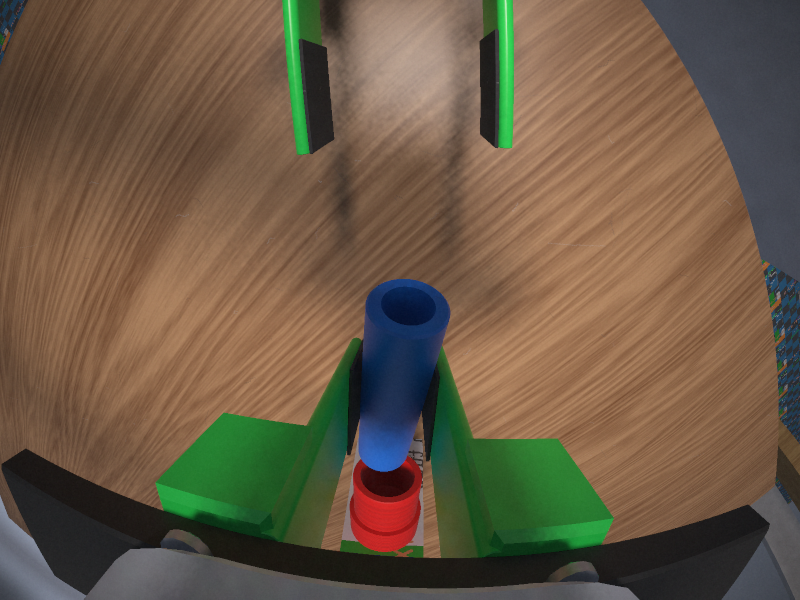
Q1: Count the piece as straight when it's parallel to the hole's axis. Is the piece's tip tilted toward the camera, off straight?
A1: No.
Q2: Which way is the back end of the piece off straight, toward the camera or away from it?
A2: Toward the camera, by 16.6°.
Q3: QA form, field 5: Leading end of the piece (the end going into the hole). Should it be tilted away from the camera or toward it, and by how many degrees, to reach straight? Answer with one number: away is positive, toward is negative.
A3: -16.6°
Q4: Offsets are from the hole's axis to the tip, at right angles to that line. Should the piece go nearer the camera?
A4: No
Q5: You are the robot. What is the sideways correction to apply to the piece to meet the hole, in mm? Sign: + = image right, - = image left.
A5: +2 mm
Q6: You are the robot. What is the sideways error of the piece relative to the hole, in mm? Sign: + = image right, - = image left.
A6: -2 mm
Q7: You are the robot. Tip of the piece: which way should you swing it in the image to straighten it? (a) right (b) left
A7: a
